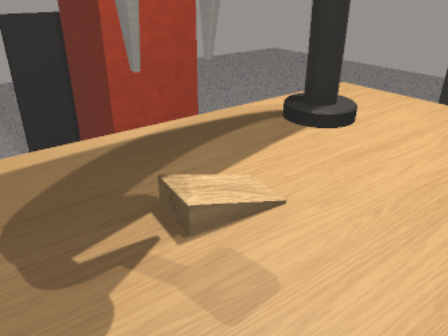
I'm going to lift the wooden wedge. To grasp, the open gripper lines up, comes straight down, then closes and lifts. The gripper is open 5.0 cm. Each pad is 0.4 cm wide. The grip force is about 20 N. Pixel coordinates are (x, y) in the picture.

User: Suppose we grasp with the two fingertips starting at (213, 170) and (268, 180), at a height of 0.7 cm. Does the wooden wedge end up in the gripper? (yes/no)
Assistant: no
